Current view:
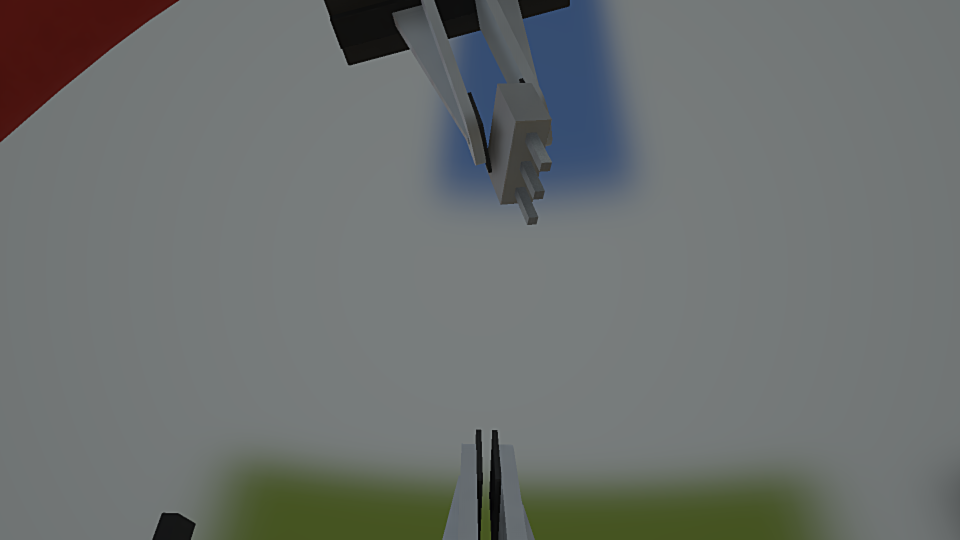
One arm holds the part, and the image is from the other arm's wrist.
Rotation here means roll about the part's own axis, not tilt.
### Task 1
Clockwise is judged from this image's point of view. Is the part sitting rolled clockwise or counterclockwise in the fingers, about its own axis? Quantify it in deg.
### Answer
clockwise, 16 deg
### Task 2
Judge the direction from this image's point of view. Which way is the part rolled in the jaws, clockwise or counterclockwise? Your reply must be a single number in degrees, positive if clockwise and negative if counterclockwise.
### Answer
16
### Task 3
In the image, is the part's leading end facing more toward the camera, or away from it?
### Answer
toward
